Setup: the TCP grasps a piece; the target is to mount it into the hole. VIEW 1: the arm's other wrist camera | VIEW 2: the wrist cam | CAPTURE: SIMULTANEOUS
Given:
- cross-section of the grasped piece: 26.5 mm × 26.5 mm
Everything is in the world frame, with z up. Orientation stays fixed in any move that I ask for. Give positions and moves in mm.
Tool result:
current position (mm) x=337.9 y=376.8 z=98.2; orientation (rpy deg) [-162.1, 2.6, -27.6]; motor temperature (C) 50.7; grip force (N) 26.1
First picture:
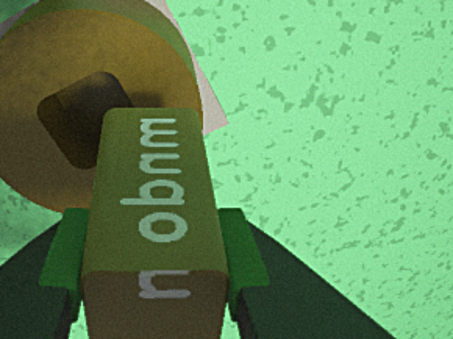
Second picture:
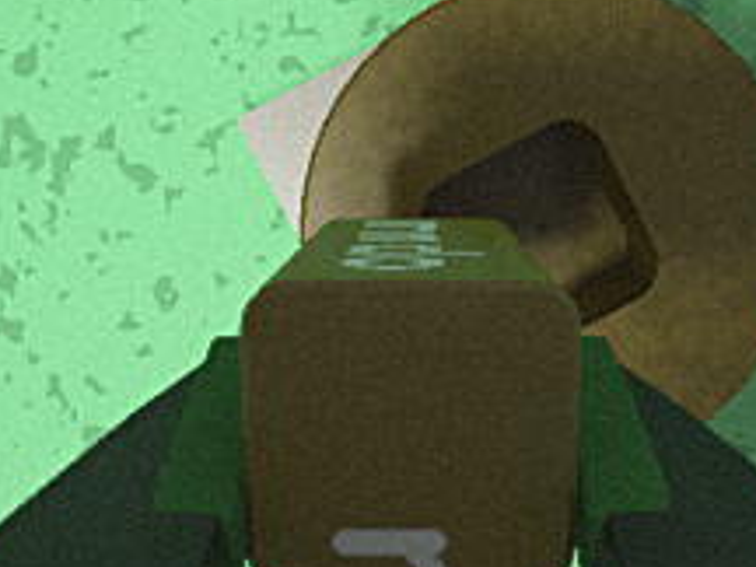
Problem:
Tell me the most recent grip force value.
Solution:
26.1 N
